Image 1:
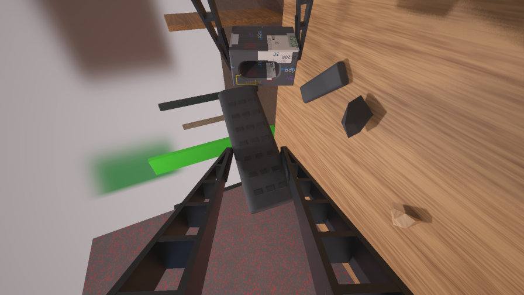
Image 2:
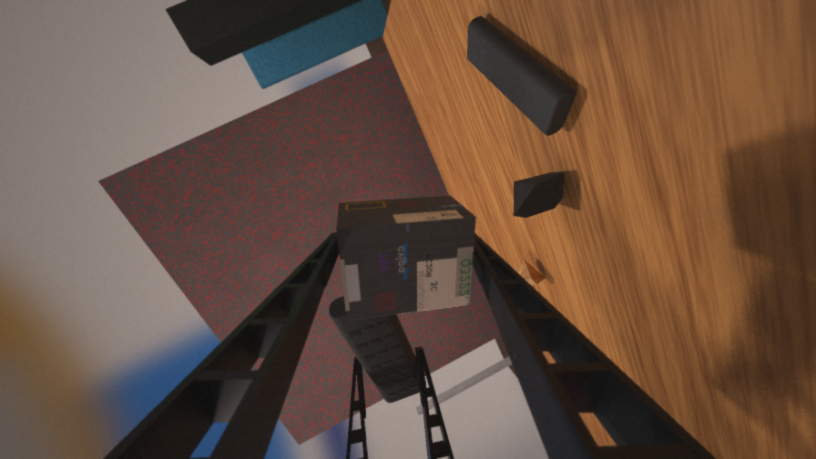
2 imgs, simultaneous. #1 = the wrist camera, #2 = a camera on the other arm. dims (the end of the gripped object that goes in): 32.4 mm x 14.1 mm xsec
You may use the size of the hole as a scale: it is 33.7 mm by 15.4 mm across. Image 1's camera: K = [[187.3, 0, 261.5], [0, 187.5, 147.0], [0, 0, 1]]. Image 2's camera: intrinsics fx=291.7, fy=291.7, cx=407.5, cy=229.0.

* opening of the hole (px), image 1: [259, 70]
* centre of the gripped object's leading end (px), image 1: [236, 92]
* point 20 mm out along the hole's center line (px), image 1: [260, 85]
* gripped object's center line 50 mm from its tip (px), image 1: [252, 142]
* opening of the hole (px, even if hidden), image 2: [396, 293]
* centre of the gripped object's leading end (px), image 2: [356, 299]
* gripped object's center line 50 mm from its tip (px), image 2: [384, 351]
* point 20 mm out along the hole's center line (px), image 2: [397, 326]
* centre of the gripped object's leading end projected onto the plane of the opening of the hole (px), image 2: [355, 282]
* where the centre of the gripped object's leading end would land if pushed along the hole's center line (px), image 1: [237, 85]
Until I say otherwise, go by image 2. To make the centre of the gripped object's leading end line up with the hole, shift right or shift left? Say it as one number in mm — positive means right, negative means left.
21
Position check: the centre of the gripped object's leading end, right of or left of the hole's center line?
left
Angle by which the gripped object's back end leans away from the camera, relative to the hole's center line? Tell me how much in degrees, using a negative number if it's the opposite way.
11
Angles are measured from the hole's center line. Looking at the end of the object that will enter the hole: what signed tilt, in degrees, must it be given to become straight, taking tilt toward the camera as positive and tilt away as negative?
-11°
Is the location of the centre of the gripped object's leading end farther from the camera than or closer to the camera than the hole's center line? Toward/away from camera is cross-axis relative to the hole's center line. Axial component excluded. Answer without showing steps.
farther
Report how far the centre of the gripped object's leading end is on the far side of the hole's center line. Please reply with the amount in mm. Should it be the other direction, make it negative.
13
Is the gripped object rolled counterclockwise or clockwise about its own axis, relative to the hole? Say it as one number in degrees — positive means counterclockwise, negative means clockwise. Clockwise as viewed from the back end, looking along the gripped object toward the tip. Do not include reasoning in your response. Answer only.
0
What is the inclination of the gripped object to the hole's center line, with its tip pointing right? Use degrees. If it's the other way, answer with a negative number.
-16
